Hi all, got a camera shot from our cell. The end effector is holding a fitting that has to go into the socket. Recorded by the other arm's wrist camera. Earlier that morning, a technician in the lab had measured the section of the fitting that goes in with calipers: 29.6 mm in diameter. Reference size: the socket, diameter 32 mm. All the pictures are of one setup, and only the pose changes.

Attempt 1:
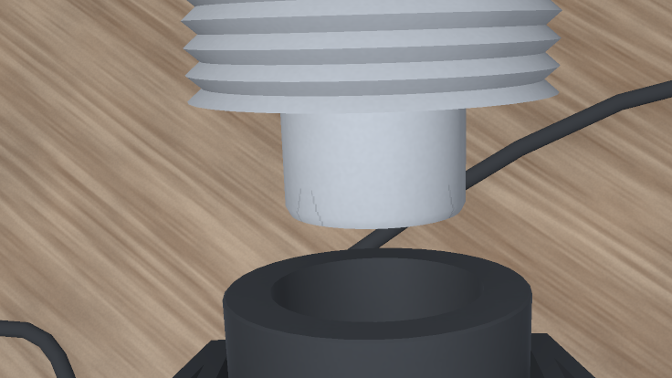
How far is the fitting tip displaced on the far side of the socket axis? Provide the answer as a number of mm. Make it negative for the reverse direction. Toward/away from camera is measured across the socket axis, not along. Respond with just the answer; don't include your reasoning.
+15.6
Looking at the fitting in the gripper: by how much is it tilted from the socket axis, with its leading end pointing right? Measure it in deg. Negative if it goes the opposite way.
0.0
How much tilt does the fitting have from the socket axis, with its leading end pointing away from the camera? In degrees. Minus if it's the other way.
0.0

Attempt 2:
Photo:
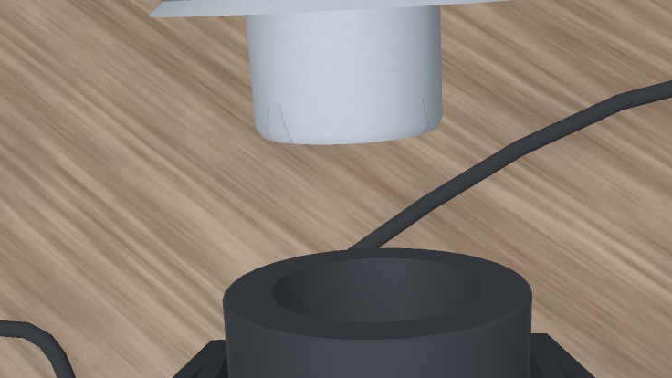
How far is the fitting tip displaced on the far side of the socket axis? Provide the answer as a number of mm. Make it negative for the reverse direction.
+14.2
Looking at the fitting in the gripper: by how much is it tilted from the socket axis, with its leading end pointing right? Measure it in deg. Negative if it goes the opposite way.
+1.1
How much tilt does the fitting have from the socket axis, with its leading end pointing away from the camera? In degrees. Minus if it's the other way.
+2.0
